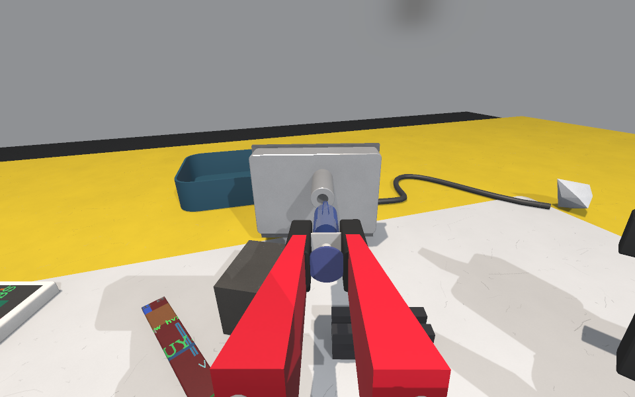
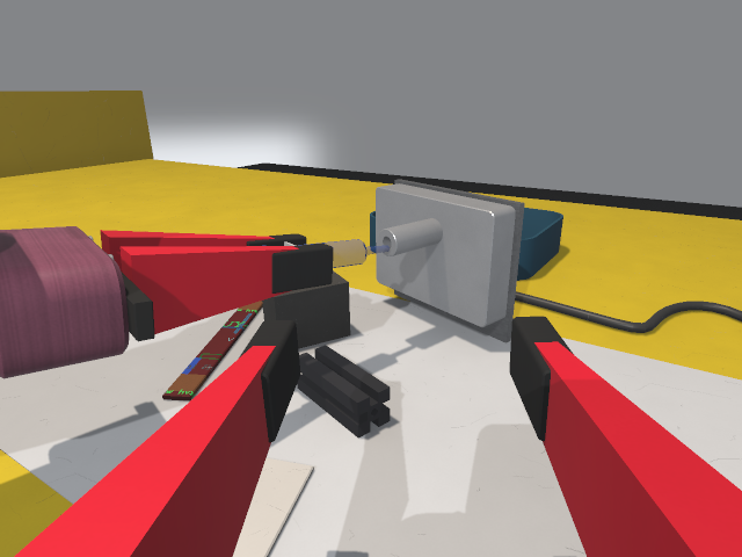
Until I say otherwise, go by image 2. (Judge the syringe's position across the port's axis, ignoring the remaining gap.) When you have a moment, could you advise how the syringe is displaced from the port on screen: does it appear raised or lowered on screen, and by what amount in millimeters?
Lowered, 3.2 mm

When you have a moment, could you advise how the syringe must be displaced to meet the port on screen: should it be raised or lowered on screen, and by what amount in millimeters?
Raised, 3.2 mm

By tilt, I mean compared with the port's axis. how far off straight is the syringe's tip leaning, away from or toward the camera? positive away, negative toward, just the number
+2°

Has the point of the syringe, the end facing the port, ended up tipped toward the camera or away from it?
Away from it

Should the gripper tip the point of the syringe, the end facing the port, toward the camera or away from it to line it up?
Toward the camera

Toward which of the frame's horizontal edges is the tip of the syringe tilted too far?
Toward the bottom edge

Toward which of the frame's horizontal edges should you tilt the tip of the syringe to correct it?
Toward the top edge

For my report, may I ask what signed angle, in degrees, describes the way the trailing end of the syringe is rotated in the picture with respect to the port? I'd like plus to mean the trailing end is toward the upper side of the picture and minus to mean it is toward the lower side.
+6°
